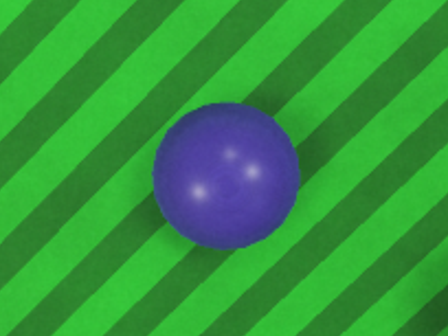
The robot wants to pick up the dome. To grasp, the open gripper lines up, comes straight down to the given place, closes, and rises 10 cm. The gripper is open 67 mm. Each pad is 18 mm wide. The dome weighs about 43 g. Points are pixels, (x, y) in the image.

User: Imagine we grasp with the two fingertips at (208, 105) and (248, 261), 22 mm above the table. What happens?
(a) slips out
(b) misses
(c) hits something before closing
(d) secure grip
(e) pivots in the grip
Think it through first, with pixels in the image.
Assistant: Way in: clear.
The fingers overlap it by 10 mm from their tips.
They meet a corner or a slope.
That's too steep for friction to hold.
Answer: a
